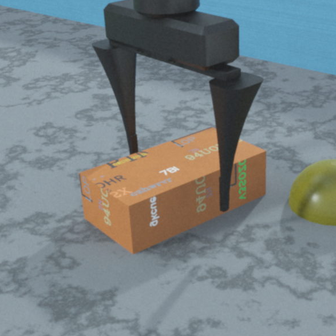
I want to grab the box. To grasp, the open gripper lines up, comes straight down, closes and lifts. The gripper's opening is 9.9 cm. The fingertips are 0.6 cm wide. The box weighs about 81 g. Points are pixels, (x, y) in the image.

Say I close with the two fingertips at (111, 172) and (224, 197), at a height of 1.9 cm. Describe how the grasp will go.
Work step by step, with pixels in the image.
Way in: clear.
The fingers overlap it by 1.9 cm from their tips.
Width at the pads: 7.3 cm
Once gripped, the pads press on it about 25° from head-on.
Weight: about 81 g
Center of mass: (176, 184), 0.4 cm horizontally from the middle of where it's gripped
The pads can hold that.
Answer: It's held firmly, and lifts cleanly.
